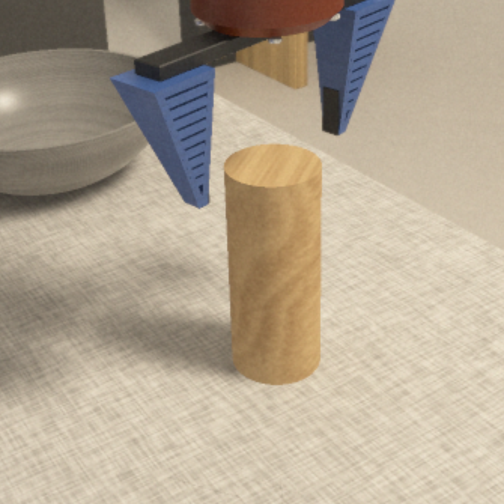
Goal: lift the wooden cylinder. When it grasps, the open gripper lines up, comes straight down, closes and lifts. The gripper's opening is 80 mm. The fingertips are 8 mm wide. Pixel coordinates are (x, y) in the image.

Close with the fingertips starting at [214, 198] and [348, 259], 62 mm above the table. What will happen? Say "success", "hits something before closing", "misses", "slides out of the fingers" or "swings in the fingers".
success
